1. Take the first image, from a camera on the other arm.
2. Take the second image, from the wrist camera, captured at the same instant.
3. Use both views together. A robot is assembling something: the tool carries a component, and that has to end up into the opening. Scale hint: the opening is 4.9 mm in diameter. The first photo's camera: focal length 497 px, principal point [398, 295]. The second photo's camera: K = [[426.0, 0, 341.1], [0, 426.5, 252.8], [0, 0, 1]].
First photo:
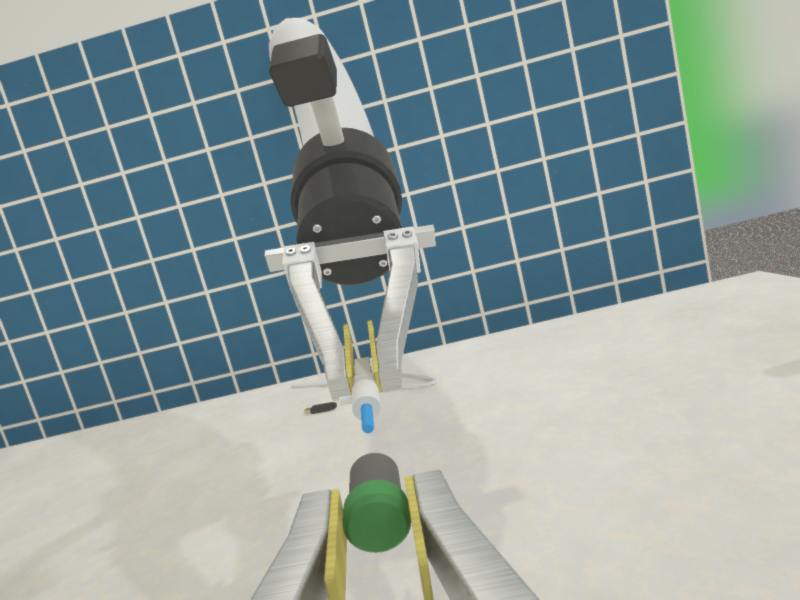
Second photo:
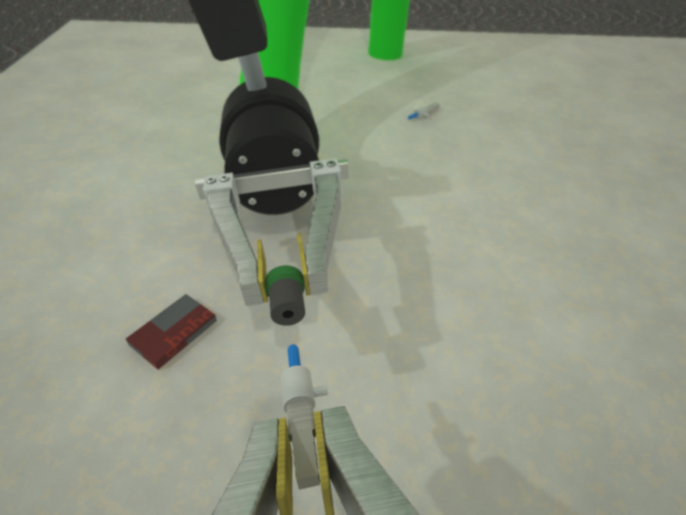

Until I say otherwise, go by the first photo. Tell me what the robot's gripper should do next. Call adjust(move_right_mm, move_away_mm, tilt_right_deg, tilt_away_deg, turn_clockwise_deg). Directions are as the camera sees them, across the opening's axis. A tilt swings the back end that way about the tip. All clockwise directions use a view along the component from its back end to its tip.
adjust(1.2, 3.7, 1, 4, 0)
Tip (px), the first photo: [368, 429]
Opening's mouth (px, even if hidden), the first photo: [374, 474]
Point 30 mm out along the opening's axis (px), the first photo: [371, 426]
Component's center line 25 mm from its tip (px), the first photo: [365, 394]
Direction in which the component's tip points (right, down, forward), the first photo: [0.10, 0.30, -0.95]
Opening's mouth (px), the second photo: [288, 314]
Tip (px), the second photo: [292, 347]
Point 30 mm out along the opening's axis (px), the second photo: [294, 371]
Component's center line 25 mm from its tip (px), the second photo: [299, 401]
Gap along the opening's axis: 21.5 mm
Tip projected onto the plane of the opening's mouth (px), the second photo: [288, 308]
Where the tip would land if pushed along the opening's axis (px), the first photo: [369, 463]
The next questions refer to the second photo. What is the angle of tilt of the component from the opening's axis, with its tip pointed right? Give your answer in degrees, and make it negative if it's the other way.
0
